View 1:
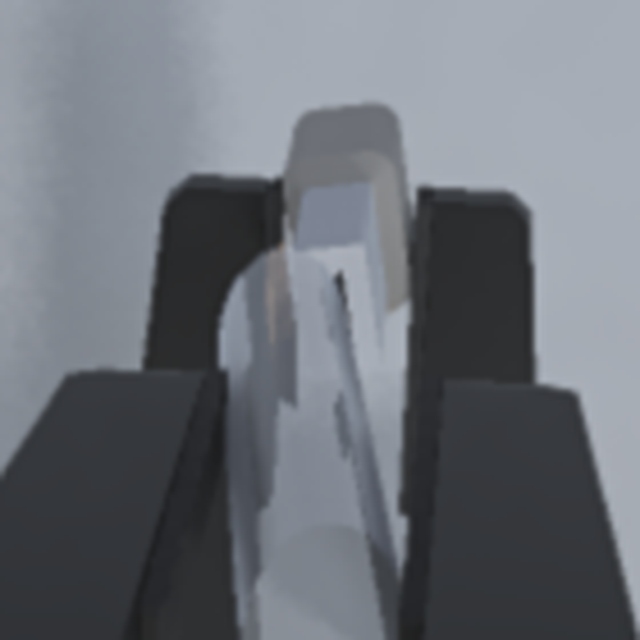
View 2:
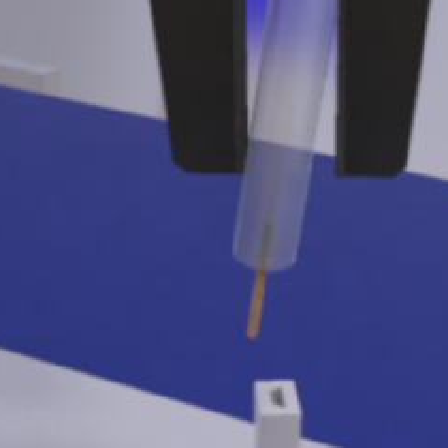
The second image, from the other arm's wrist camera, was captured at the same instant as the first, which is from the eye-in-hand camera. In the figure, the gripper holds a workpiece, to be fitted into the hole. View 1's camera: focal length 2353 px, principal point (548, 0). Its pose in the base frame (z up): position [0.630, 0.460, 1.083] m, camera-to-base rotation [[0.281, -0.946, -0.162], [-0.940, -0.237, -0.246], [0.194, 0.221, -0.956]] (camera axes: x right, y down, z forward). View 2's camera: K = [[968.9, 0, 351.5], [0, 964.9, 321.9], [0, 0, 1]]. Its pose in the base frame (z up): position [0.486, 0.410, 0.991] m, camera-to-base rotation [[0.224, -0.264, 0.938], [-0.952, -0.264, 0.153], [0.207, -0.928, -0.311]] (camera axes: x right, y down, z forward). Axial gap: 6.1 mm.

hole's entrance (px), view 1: (336, 312)
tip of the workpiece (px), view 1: (274, 279)
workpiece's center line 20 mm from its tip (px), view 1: (296, 432)
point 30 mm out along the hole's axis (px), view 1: (302, 562)
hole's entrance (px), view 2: (277, 397)
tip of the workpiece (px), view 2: (252, 331)
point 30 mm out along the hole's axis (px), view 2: (282, 136)
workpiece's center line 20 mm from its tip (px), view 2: (278, 164)
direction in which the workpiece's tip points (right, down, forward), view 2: [-0.18, 0.92, 0.36]
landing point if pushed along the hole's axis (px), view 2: (251, 378)
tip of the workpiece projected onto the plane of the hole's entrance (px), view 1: (283, 239)
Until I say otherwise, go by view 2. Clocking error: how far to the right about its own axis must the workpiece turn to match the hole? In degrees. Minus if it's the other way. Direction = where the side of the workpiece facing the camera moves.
9
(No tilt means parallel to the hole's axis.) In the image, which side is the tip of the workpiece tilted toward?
Left
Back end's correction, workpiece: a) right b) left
b
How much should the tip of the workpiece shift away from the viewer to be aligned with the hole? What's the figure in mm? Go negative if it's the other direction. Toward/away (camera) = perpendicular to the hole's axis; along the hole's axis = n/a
-4.9
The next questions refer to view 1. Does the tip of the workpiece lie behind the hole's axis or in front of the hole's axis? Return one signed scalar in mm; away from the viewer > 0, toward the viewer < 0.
-4.2
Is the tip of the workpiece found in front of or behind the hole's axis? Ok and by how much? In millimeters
in front, 4.2 mm
